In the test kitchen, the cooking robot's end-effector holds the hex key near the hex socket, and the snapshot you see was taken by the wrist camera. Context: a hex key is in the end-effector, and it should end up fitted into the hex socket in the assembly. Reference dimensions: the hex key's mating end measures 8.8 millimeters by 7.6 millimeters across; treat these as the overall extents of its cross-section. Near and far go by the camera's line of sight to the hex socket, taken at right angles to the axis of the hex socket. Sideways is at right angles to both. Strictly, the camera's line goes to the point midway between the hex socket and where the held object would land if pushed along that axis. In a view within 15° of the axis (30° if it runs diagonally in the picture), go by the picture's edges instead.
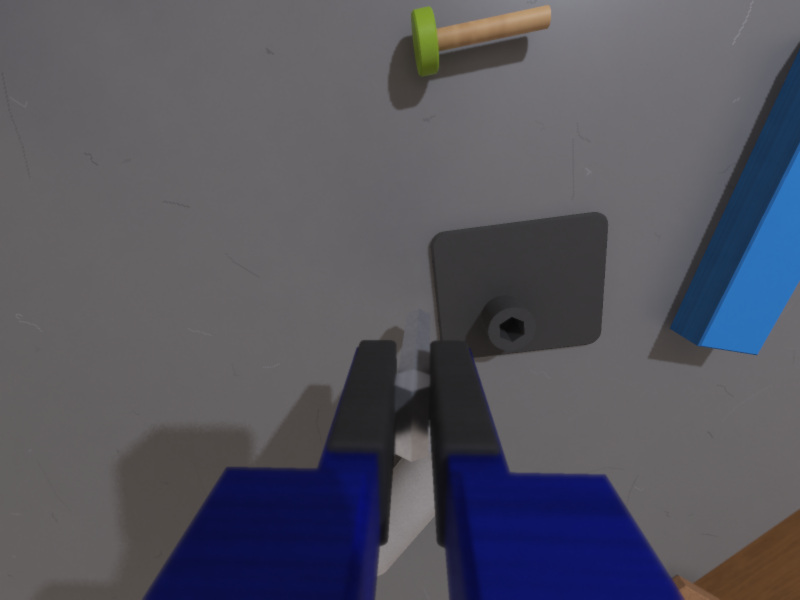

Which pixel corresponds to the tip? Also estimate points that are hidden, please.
[418, 319]
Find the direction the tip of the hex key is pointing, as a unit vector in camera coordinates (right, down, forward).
[0.08, -0.36, 0.93]
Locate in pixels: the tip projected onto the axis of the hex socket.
[512, 330]
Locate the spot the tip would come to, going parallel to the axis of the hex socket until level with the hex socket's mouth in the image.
[418, 319]
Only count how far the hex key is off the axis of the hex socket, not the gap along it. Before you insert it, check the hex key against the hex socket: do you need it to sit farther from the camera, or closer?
Farther
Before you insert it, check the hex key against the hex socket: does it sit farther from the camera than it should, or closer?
Closer
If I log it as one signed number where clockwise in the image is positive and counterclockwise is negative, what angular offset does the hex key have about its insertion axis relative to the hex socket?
7°
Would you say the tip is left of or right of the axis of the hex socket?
left
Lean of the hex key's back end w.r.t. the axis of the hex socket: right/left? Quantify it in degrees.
left, 5°
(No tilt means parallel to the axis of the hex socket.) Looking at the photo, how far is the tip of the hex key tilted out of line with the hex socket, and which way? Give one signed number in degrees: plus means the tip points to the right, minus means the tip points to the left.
5°
